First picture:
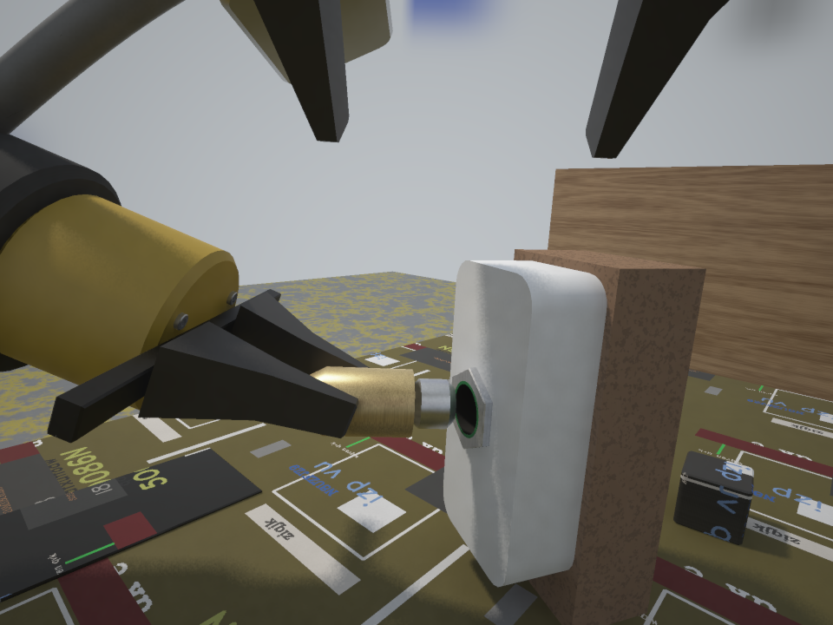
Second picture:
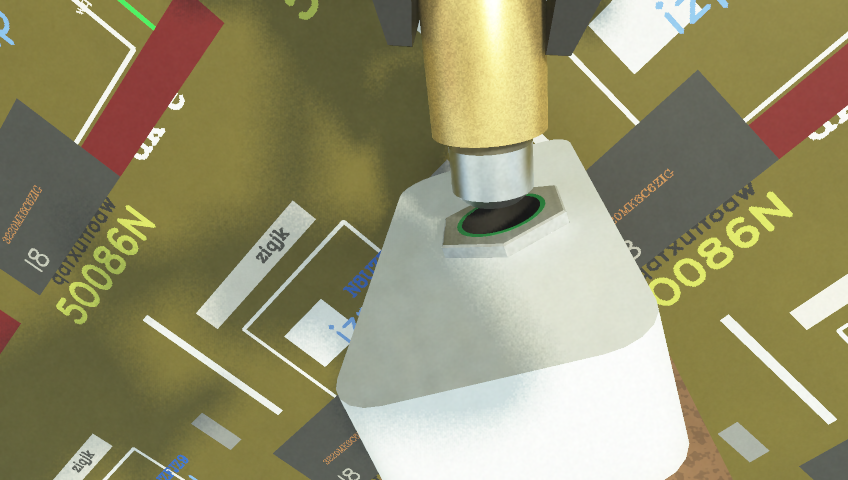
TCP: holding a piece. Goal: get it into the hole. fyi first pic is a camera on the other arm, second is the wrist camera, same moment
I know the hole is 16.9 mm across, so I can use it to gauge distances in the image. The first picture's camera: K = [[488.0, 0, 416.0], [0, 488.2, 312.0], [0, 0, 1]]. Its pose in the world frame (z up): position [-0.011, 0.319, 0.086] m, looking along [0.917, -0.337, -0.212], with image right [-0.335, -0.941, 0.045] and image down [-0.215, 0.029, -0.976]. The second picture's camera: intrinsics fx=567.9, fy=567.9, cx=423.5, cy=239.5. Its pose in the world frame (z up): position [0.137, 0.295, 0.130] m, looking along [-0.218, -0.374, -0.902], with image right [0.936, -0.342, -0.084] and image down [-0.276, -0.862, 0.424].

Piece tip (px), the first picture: [452, 404]
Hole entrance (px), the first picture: [465, 409]
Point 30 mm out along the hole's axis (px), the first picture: [379, 418]
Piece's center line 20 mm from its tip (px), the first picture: [392, 402]
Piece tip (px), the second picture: [493, 197]
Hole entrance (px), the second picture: [500, 214]
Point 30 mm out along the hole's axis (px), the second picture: [454, 74]
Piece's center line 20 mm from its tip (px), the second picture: [487, 98]
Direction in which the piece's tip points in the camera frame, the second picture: [0.11, 0.89, 0.44]
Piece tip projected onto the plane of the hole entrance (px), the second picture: [500, 218]
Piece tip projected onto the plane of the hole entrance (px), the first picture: [466, 402]

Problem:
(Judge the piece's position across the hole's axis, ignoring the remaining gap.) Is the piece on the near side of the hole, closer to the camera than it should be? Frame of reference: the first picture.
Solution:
Yes

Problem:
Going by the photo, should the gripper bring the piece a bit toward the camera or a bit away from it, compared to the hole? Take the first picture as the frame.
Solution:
A bit away from the camera, 1.1 mm.

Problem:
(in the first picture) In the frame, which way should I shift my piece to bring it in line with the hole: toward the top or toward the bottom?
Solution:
bottom

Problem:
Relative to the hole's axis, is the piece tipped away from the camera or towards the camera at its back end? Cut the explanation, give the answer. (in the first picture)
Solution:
Away

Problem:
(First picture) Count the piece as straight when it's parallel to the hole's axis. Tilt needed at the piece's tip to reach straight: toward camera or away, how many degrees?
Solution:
Away, 12°

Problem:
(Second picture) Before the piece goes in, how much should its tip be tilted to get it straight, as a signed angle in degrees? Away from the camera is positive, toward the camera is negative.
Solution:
-3°

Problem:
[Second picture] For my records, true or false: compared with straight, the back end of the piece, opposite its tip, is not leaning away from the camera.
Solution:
True
